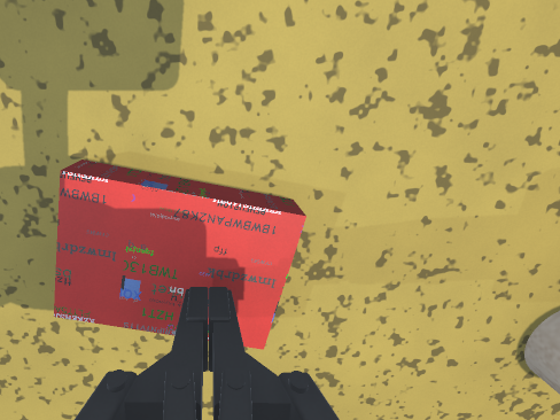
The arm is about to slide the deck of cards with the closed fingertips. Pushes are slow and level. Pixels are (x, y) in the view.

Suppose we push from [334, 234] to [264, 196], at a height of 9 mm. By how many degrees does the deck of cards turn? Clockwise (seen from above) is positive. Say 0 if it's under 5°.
-19
